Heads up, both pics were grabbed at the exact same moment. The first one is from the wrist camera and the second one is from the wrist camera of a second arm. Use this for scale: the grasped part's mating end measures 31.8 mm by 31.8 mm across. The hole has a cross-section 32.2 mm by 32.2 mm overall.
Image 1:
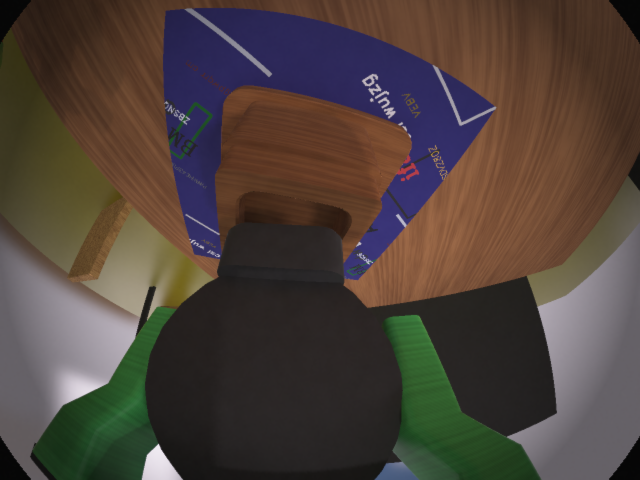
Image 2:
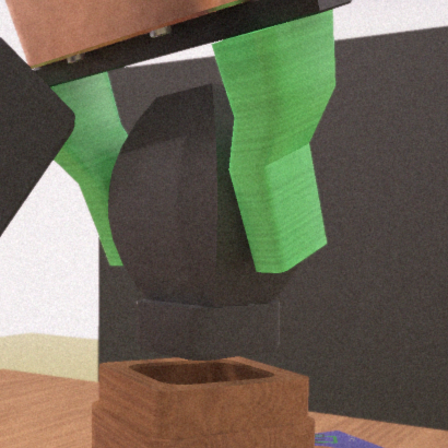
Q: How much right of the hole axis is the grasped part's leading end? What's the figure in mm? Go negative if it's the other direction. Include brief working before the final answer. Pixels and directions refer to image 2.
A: Tip at [208, 348], hole at [200, 370]
Gap along the axis ≈ 5.9 mm
Pushed straight in, it lands at [207, 369]
Its miss has a component of 7.5 px right
Scale that way ≈ 3.55 px/mm
Offset = 7.5 / 3.55 = 2.1 mm
Answer: +2.1
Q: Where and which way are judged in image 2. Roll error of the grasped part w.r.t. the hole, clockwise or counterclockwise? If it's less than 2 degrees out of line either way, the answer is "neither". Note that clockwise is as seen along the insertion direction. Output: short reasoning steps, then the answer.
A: Across its tip, its midline runs from [164, 354] to [248, 343]
Matched to the hole, that would run from [158, 353] to [254, 344]
So it's rolled about 11° counterclockwise
Answer: counterclockwise
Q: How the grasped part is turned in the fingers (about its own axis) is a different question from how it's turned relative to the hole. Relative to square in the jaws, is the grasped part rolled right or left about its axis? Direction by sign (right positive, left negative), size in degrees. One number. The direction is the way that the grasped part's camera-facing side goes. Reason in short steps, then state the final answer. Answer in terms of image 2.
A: Across its tip, its midline runs from [164, 354] to [248, 343]
Square in the fingers, that would run from [167, 355] to [245, 343]
So it's rolled about 5° left
Answer: -5
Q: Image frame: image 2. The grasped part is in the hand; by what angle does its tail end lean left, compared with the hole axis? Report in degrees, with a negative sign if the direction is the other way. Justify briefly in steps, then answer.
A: Tip at [208, 348]
50 mm back along its center line: [207, 169]
If it were straight, that would be at [211, 169]
The difference has a component of 3.6 px left
At about 3.62 px/mm, that's 3.6 / 3.62 = 1.0 mm
Its tail end leans asin(1.0 / 50) = 1° that way, so its tip points right
Answer: +1
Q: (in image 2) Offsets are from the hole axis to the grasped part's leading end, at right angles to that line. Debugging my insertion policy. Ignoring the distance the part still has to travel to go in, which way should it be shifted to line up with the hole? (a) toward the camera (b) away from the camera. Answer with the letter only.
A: a
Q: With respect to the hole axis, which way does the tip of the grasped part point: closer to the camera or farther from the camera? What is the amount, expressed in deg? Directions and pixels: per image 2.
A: 1 degree farther
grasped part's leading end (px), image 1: [285, 256]
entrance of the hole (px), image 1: [288, 236]
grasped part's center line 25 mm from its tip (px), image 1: [278, 335]
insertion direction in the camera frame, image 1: [0.01, -0.81, 0.59]
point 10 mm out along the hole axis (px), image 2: [200, 335]
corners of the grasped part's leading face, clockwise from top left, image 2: [133, 347], [215, 338], [284, 349], [198, 362]
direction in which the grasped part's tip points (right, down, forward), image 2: [0.00, 1.00, 0.08]
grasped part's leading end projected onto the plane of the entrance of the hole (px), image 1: [287, 240]
